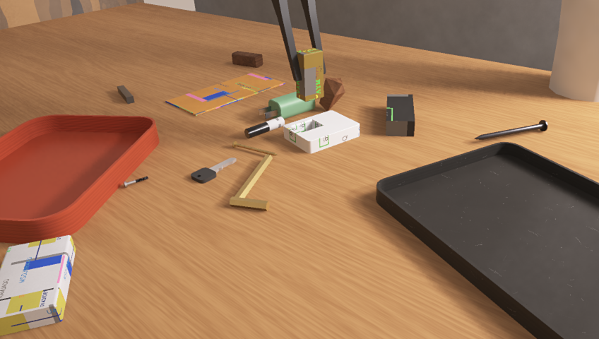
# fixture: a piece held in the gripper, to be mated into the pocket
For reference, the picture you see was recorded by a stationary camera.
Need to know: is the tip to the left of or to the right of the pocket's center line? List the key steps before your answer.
Tip at [310, 97], pocket at [307, 125]
Gap along the axis ≈ 29.8 mm
Pushed straight in, it lands at [311, 126]
Its miss has a component of 4.0 px to the right
Scale that way ≈ 1.01 px/mm
Offset = 4.0 / 1.01 = 4.0 mm
Answer: right

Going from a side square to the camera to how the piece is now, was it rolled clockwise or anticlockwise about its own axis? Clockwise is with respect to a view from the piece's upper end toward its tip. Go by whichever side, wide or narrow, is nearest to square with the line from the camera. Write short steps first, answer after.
Across its tip, its midline runs from [301, 99] to [318, 95]
Square to the camera, that would run from [299, 97] to [320, 97]
So it's rolled about 34° anticlockwise
Answer: anticlockwise

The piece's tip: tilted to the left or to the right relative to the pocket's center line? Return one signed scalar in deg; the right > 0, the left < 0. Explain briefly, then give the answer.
Tip at [310, 97]
30 mm back along its center line: [309, 66]
If it were straight, that would be at [308, 67]
The difference has a component of 0.4 px to the right
At about 1.08 px/mm, that's 0.4 / 1.08 = 0.4 mm
Its upper end leans asin(0.4 / 30) = 1° that way, so its tip points to the left
Answer: -1

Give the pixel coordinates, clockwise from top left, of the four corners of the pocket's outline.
[292, 125], [311, 119], [322, 125], [302, 131]

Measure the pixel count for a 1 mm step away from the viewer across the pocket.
0.4

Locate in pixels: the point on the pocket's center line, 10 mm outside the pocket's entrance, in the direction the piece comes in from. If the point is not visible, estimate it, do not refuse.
[306, 116]

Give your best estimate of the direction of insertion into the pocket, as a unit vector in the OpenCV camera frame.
[0.05, 0.87, 0.49]

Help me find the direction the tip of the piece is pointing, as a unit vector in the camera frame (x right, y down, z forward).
[0.04, 0.87, 0.48]
